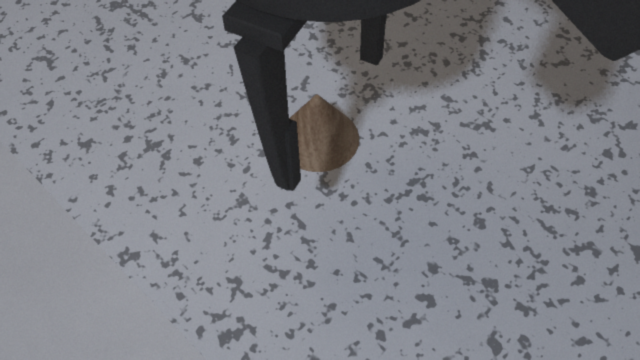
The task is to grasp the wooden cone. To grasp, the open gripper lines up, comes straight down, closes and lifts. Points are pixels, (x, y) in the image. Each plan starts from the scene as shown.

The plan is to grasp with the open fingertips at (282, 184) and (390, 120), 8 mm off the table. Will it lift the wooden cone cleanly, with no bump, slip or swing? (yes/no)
no

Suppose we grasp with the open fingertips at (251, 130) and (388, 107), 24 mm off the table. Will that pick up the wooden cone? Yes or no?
No
